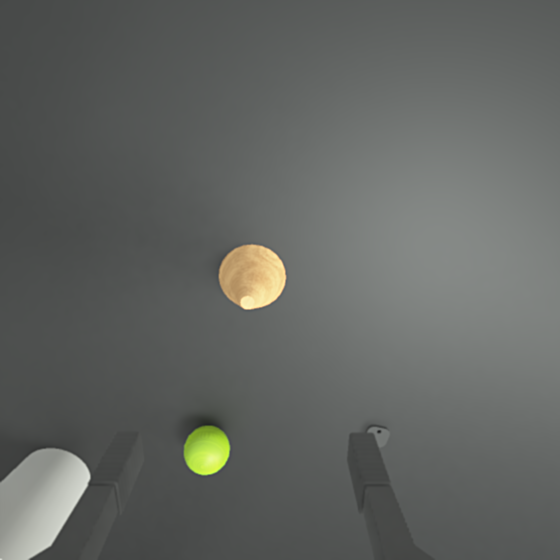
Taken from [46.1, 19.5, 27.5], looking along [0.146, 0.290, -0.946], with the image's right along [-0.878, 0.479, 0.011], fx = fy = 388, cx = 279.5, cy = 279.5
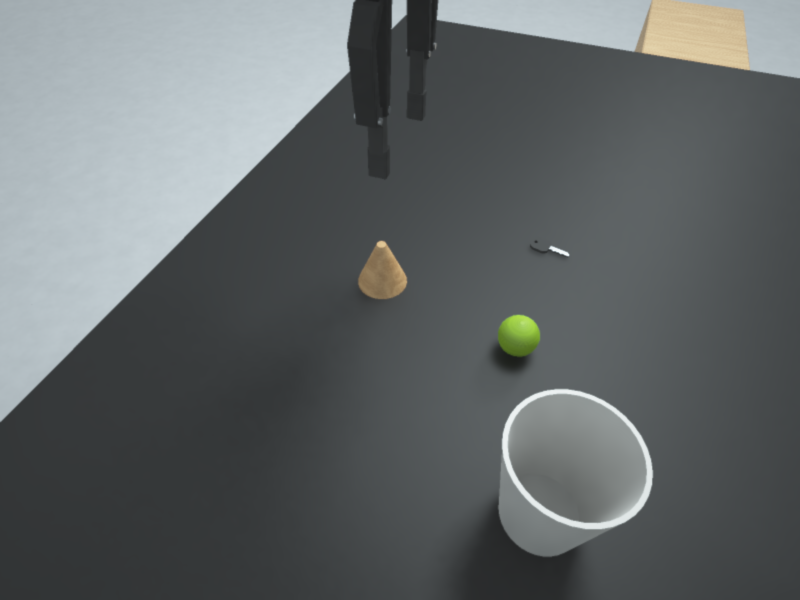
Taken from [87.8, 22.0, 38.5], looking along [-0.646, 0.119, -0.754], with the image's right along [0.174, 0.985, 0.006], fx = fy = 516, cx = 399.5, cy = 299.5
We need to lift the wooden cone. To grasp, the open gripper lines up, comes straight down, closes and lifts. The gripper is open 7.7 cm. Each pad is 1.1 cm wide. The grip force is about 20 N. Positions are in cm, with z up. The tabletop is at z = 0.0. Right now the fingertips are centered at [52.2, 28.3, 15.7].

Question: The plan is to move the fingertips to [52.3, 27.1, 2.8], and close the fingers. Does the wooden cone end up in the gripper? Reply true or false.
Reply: true

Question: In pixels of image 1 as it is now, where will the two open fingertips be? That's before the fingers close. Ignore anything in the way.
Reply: [193, 295] and [306, 296]

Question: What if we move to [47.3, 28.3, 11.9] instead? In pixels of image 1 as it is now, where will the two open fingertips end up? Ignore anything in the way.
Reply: [260, 340] and [429, 342]
